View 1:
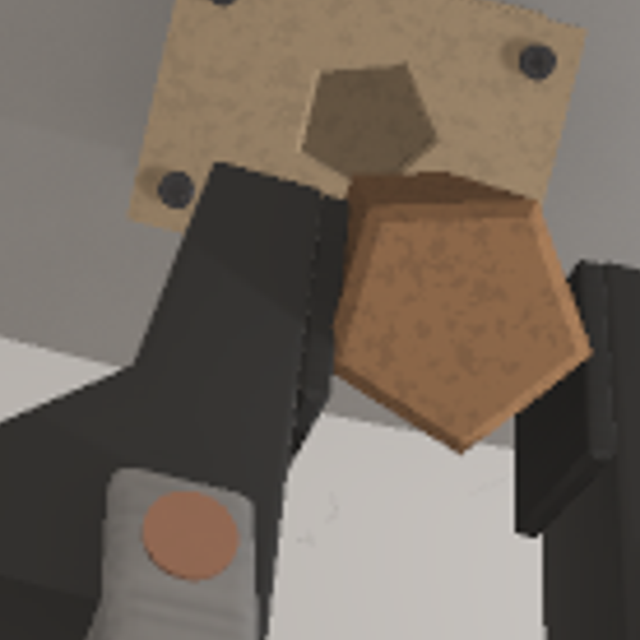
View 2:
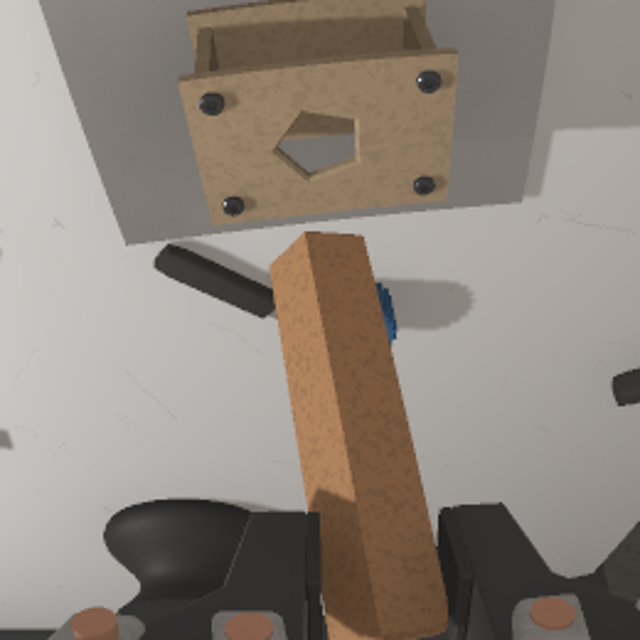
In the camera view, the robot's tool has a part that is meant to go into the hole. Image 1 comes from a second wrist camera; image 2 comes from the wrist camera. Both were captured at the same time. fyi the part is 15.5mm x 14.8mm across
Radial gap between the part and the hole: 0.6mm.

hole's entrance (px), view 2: (320, 146)
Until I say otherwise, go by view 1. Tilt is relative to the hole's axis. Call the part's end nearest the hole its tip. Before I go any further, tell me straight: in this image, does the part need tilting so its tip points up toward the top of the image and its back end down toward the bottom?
Yes
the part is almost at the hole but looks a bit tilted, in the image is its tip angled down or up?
its tip is angled down.
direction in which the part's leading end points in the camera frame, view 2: [-0.15, -0.87, 0.48]
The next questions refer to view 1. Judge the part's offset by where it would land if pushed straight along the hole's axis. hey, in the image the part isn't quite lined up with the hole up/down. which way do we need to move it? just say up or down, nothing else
up
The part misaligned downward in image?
Yes
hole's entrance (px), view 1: (365, 125)
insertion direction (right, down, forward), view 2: [-0.08, -0.79, 0.60]
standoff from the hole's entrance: 34.6 mm
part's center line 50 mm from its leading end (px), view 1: (444, 299)
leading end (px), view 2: (319, 254)
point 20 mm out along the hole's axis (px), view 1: (375, 153)
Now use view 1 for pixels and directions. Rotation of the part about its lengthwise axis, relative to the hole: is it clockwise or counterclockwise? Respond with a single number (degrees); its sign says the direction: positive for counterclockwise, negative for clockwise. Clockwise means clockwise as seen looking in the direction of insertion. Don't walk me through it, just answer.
-3
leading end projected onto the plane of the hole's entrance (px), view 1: (378, 172)
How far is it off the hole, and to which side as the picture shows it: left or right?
1.6 mm to the right
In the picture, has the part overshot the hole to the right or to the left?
It has overshot to the right.
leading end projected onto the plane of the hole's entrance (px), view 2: (302, 125)
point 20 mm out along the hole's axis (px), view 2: (330, 214)
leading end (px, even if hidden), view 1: (401, 237)
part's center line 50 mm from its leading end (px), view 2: (382, 573)
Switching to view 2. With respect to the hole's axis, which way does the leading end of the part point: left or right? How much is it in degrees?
left, 3°
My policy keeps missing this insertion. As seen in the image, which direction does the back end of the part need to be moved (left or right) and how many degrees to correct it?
Left, 3 degrees
